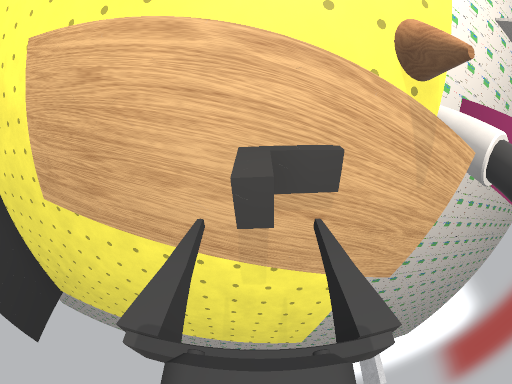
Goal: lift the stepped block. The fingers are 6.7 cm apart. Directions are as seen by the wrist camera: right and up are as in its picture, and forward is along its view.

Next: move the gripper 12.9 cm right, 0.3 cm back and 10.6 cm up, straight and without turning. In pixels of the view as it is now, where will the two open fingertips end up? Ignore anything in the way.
(383, 77) and (438, 94)

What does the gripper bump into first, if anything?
Nothing
